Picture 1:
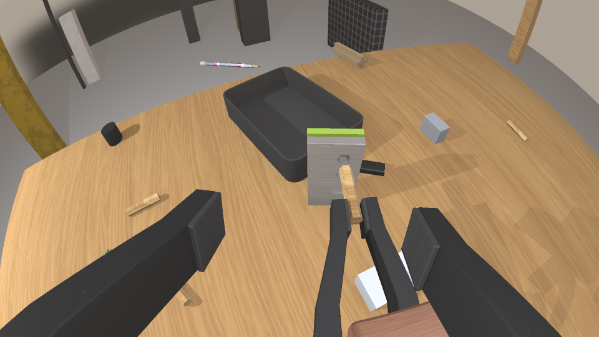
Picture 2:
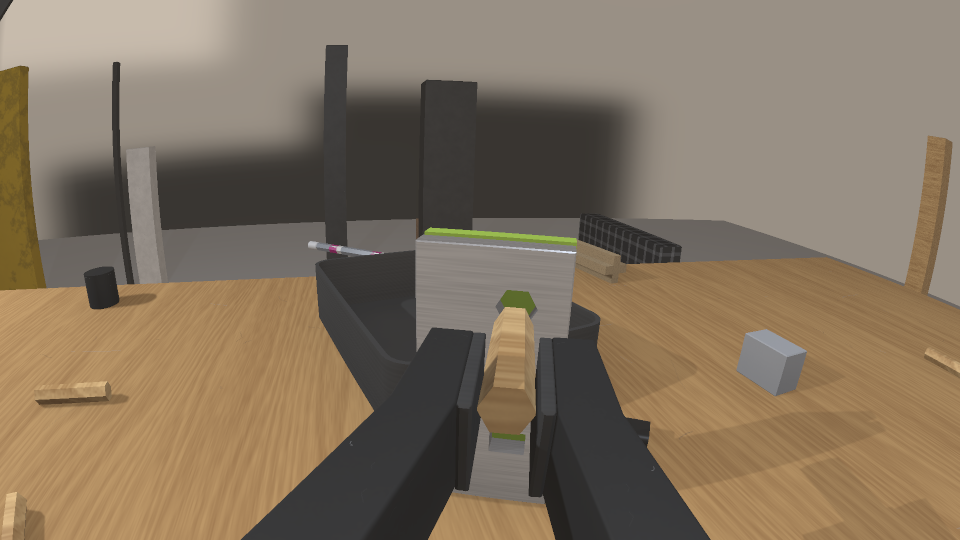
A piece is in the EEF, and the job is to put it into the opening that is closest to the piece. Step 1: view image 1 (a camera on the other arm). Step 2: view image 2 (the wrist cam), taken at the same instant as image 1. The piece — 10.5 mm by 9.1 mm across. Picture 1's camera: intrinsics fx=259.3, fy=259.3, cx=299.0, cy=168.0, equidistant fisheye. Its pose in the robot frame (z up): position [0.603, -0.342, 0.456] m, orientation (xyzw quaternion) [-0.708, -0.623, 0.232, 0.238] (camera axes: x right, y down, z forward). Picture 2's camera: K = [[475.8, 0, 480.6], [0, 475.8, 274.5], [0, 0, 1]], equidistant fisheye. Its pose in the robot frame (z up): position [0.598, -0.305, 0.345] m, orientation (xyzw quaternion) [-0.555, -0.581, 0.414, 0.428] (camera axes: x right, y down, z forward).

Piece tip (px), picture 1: (345, 169)
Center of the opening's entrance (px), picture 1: (344, 159)
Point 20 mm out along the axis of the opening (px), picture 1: (345, 179)
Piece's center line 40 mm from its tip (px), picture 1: (353, 211)
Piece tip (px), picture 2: (513, 324)
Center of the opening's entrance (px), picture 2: (516, 308)
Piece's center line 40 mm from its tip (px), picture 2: (508, 391)
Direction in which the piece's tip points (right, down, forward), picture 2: [0.09, -0.22, 0.97]
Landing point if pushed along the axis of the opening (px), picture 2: (517, 311)
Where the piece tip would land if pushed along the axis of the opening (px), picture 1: (344, 159)
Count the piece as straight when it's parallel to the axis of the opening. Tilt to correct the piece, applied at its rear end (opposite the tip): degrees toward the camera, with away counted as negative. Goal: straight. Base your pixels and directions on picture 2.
-5°
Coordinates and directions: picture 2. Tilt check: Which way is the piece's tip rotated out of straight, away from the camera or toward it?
The tip is rotated 5° away from the camera.
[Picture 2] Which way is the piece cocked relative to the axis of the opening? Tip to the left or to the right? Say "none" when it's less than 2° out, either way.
Left
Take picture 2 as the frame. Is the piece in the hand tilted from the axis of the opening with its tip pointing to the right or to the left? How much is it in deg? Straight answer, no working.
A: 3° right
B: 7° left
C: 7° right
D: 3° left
D
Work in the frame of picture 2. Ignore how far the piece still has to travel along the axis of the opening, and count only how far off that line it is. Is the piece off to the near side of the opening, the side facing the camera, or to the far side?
far
